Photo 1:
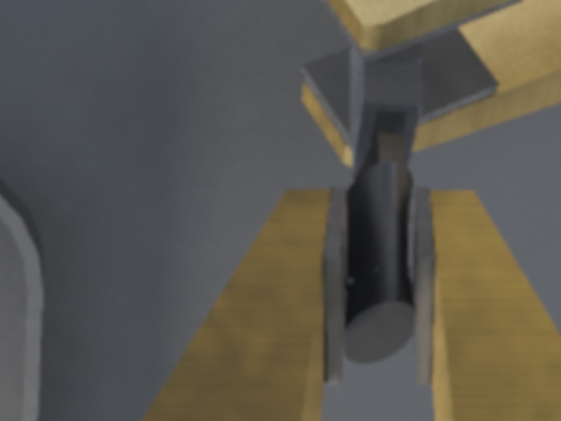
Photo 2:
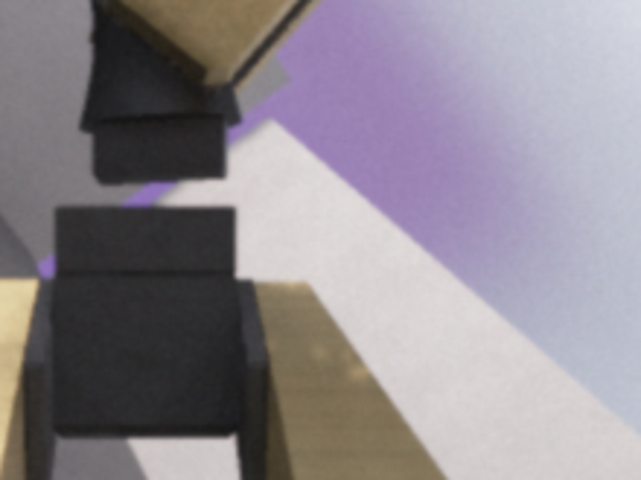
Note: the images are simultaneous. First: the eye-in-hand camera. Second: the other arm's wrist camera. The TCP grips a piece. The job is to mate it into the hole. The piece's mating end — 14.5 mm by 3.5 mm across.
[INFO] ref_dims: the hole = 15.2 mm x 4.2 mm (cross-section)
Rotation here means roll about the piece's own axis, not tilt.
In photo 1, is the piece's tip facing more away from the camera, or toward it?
away
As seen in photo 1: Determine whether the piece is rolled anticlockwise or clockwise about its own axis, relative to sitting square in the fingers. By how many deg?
clockwise, 16°
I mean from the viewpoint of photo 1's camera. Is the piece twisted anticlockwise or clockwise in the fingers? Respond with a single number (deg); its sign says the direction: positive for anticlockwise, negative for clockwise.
-16
